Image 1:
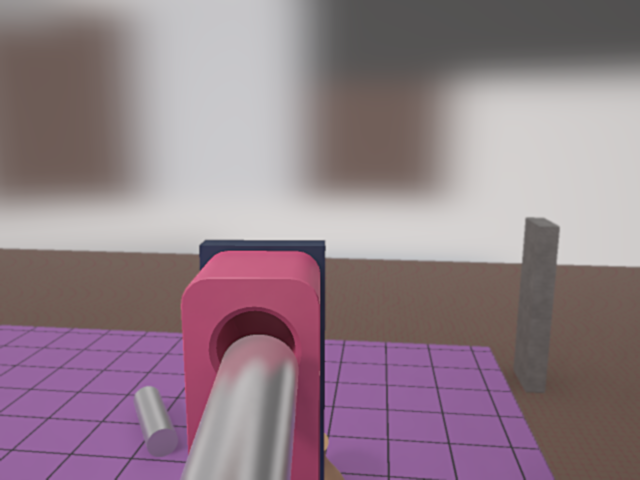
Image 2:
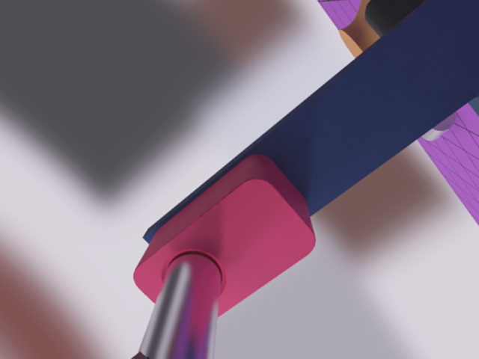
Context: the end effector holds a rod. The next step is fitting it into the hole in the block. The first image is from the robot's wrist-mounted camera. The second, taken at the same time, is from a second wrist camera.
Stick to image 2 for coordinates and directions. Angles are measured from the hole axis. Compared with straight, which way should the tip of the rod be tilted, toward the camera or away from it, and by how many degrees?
Toward the camera, 4°

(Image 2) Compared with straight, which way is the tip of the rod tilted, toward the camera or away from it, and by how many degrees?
Away from the camera, 4°

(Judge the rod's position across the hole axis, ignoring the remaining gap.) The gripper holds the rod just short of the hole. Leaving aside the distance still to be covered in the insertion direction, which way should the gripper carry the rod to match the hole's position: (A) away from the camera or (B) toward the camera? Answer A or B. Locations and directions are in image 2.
A

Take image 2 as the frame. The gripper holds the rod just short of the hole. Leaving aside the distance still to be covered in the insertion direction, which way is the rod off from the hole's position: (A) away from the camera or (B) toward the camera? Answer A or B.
B

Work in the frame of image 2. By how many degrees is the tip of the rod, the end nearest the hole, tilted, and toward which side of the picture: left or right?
2° to the left

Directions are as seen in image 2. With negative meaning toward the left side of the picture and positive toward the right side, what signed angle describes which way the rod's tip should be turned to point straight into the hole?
+2°

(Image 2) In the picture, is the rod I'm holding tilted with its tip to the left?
Yes
